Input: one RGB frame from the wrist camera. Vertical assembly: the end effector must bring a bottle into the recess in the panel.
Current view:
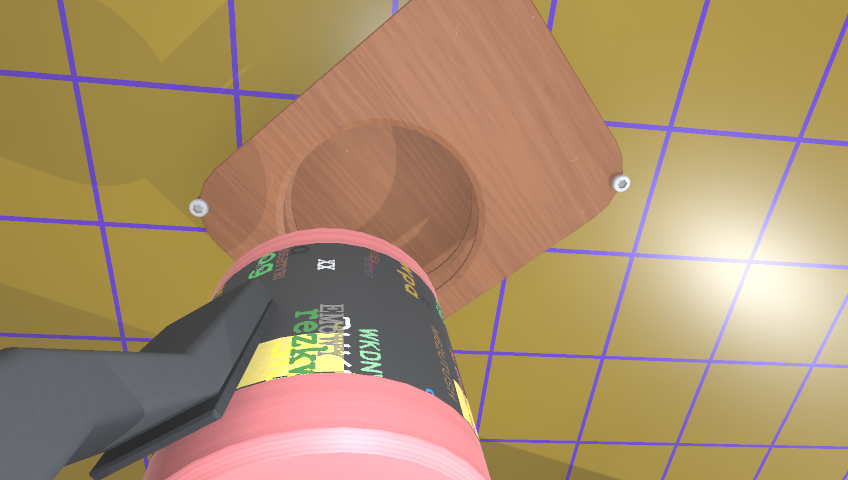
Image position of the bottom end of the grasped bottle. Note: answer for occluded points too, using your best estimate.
(328, 323)
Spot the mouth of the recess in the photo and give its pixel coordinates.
(382, 223)
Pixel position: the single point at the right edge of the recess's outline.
(477, 236)
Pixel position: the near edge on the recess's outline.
(396, 126)
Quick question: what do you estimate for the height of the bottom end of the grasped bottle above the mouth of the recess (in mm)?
42 mm
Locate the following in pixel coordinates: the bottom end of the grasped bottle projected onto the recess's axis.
(379, 289)
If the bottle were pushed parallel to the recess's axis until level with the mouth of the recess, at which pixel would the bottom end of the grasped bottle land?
(343, 250)
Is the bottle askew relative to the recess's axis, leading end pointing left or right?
left
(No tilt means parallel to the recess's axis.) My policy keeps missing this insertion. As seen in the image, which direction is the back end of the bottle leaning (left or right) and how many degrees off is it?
Right, 6 degrees
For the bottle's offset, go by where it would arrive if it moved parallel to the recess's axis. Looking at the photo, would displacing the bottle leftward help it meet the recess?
No
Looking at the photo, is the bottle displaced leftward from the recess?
Yes
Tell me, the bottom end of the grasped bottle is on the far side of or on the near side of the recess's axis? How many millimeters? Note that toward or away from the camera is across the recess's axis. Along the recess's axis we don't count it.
far side, 11 mm
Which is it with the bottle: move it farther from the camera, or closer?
Move it closer to the camera, 11 mm.
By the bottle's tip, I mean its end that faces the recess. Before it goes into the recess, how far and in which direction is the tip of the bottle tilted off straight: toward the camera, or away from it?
4° toward the camera
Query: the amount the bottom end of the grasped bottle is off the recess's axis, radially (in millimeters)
16 mm
